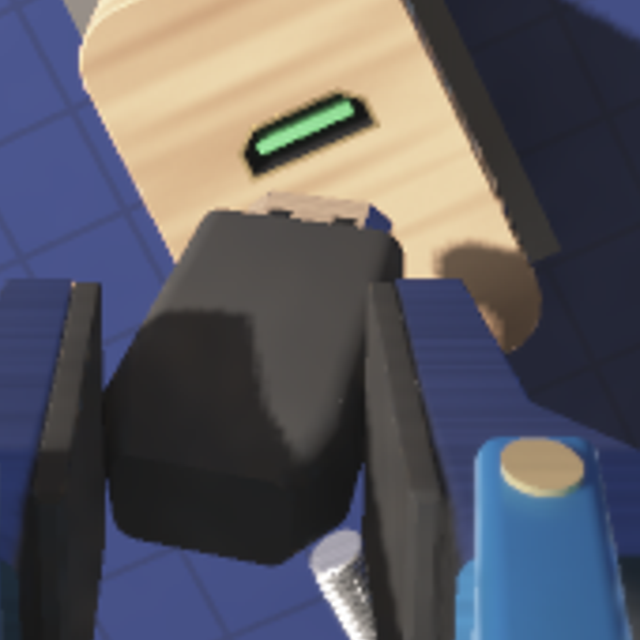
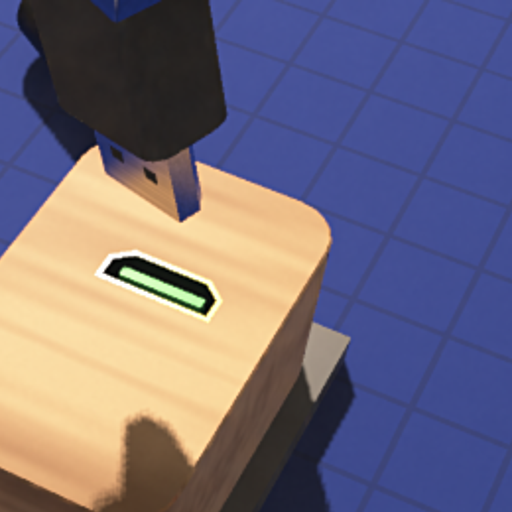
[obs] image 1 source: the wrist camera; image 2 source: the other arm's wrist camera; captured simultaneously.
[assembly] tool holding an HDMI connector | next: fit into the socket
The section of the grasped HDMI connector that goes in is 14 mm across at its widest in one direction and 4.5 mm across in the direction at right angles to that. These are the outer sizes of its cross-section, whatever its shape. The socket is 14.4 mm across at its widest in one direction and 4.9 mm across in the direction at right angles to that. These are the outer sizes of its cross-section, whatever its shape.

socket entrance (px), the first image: (304, 131)
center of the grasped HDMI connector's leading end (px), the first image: (321, 216)
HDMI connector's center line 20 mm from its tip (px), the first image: (271, 336)
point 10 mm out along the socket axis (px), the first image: (307, 167)
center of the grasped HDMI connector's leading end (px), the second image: (158, 189)
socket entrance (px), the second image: (162, 282)
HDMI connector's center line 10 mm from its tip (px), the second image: (139, 104)
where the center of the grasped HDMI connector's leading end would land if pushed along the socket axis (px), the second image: (152, 296)
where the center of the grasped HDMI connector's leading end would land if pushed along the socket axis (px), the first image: (315, 152)

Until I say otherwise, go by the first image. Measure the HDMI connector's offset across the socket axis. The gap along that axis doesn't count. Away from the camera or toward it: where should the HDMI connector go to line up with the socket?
Toward it

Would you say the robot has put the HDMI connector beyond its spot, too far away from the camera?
Yes

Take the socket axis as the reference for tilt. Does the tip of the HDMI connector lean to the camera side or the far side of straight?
It leans to the camera side, by 5.0°.

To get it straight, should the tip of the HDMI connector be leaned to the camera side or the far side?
Lean it 5.0° to the far side.

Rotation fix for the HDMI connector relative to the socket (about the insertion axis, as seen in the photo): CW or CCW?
CCW

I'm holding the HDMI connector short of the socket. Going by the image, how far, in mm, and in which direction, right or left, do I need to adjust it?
0.9 mm, left

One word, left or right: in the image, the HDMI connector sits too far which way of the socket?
right
